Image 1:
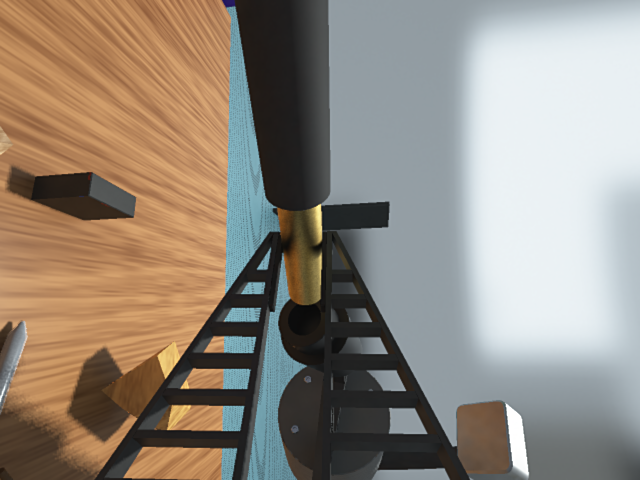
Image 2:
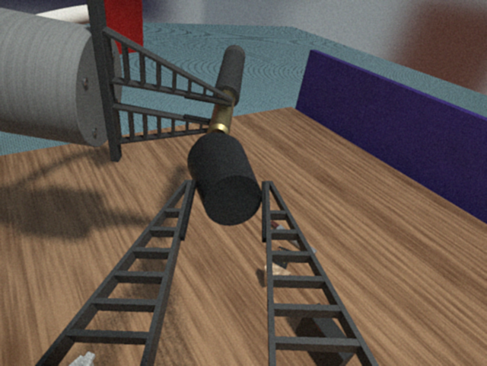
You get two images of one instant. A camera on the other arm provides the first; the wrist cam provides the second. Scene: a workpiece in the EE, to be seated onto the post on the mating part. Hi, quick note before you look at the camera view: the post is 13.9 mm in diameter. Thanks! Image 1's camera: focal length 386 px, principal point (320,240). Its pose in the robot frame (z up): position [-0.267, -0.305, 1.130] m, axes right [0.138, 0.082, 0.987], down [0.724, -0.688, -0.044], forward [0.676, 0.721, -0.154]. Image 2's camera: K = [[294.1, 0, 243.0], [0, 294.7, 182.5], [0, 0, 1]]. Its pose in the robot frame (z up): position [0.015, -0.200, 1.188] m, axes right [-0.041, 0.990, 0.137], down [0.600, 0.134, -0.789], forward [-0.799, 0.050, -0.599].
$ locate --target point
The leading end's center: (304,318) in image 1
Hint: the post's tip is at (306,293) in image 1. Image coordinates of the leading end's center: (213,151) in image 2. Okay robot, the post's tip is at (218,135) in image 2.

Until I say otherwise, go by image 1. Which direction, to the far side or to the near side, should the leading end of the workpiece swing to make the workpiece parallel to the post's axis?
Far side

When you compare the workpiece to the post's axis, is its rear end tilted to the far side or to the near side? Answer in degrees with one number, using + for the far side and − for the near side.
13

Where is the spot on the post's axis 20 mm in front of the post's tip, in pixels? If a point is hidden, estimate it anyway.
(308,323)

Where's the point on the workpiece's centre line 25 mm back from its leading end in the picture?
(322,335)

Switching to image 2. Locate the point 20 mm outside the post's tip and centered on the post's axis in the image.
(213,155)

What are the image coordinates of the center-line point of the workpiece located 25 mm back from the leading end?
(220,170)

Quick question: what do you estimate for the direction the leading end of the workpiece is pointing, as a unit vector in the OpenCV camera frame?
[-0.25, -0.48, 0.84]

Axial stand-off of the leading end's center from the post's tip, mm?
15.0 mm

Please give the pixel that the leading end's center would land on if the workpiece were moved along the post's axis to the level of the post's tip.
(216,137)

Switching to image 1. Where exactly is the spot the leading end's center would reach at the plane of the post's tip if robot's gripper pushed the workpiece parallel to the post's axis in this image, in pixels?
(302,295)

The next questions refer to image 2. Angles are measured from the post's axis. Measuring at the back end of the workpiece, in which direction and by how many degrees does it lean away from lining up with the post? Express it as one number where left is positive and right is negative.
-14°
